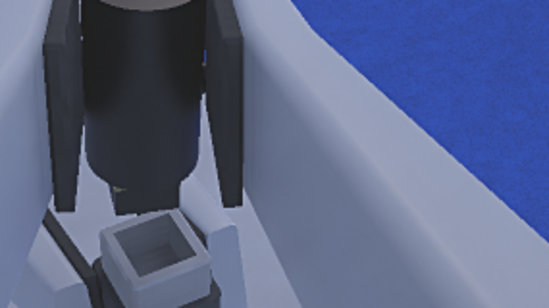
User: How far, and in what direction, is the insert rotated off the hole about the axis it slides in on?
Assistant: 15 degrees clockwise

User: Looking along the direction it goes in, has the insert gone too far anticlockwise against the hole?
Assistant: No

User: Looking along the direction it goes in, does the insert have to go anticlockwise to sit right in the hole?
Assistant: Yes

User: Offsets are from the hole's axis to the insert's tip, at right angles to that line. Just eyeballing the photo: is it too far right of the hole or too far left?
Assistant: It's too far left.

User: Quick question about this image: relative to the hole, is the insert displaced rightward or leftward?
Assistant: It's displaced leftward.

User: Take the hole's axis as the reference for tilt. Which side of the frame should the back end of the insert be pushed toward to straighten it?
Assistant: Left

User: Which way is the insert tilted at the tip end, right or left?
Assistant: Left

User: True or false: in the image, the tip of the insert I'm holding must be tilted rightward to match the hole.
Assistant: True

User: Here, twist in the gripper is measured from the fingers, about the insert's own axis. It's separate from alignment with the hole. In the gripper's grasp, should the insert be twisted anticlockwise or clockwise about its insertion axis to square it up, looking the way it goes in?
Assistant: Clockwise

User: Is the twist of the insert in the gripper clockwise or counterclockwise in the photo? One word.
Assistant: counterclockwise

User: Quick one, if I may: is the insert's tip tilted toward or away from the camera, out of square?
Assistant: Toward

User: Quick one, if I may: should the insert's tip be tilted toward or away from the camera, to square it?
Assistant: Away
